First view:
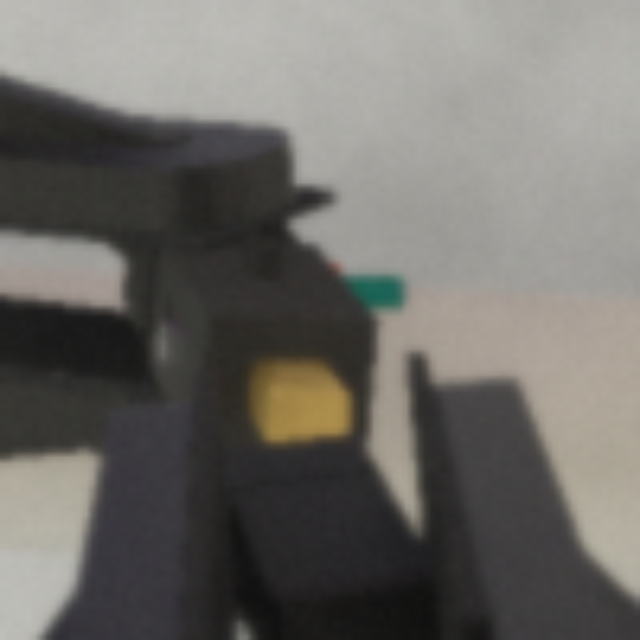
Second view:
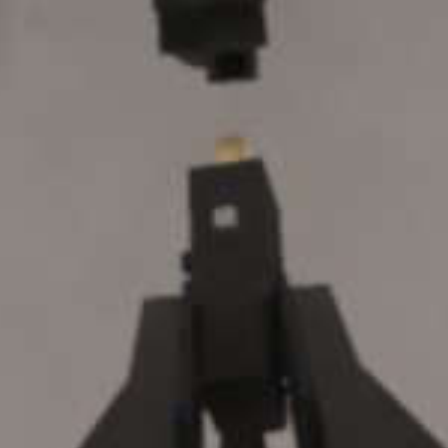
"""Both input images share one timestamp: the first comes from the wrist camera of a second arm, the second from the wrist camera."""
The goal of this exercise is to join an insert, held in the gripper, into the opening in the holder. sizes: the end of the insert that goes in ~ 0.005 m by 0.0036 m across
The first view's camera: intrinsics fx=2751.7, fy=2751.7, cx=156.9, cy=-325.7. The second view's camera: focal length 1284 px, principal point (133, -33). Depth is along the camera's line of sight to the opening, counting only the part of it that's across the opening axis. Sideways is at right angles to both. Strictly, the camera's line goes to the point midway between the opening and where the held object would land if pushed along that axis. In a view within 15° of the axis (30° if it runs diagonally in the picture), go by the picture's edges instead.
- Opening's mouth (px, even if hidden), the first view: (290, 499)
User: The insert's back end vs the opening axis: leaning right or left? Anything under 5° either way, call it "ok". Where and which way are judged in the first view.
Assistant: ok
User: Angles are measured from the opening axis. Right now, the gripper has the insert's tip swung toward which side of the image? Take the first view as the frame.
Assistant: Right
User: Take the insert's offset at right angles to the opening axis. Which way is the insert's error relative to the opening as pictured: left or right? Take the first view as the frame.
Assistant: Right
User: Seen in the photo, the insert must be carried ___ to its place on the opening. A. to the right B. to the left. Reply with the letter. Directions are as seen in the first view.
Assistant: B
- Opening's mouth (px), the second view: (231, 64)
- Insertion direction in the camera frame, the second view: [-0.03, -0.72, 0.69]
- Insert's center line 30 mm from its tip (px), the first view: (222, 288)
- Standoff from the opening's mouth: 11 mm
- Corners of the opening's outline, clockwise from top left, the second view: (214, 52), (247, 49), (248, 76), (216, 79)
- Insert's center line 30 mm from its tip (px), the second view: (241, 359)
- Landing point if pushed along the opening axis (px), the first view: (340, 478)
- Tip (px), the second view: (233, 148)
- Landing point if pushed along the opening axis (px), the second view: (226, 79)
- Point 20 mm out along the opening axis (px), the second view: (244, 190)
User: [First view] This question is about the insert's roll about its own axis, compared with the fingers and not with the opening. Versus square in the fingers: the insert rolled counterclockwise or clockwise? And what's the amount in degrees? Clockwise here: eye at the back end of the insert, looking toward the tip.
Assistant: Counterclockwise, 10°
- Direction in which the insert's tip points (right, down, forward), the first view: [0.16, 0.05, -0.99]
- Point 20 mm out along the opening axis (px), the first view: (245, 402)
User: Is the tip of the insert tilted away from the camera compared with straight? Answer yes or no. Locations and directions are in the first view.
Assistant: yes
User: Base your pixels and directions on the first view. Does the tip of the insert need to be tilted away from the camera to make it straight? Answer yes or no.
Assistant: no
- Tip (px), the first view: (310, 422)
